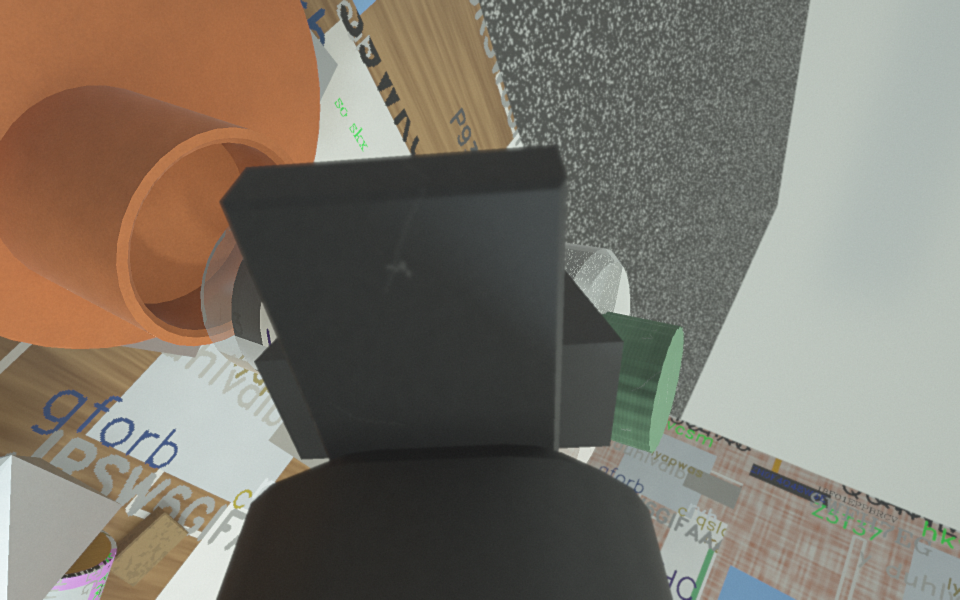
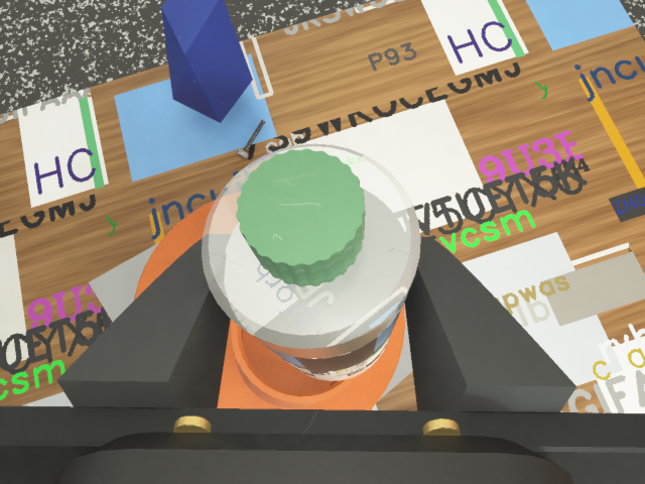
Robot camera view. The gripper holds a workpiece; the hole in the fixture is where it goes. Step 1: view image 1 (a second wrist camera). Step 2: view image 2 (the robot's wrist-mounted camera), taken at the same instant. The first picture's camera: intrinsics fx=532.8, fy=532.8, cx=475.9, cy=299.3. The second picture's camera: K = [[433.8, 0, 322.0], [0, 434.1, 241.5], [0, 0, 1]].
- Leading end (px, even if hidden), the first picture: (276, 286)
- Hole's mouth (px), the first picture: (228, 241)
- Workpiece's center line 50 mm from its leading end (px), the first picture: (441, 330)
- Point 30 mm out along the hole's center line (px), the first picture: (326, 283)
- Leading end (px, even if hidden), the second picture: (332, 320)
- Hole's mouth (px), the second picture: (303, 328)
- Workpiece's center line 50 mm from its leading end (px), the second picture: (321, 281)
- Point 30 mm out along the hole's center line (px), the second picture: (312, 308)
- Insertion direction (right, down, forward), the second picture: [-0.15, 0.39, 0.91]
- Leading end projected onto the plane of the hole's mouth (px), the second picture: (327, 327)
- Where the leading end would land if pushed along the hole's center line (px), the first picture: (241, 271)
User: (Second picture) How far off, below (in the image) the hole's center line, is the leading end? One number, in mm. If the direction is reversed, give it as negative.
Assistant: -1
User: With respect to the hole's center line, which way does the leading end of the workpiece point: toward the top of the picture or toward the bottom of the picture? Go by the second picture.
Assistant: Up
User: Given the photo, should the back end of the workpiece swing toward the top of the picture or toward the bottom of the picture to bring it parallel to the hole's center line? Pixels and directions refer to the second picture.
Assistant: Up
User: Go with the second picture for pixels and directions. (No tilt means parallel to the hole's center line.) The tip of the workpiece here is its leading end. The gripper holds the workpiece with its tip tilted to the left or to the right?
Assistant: The tip is tilted to the right.
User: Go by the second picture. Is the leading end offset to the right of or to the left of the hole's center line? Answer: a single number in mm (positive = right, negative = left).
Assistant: 10
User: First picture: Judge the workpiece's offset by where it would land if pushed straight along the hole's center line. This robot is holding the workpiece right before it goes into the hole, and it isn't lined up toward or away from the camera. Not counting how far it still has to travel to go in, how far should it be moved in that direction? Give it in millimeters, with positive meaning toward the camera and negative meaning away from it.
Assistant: +8 mm
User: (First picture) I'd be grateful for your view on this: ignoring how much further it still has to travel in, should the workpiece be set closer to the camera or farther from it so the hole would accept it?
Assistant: closer
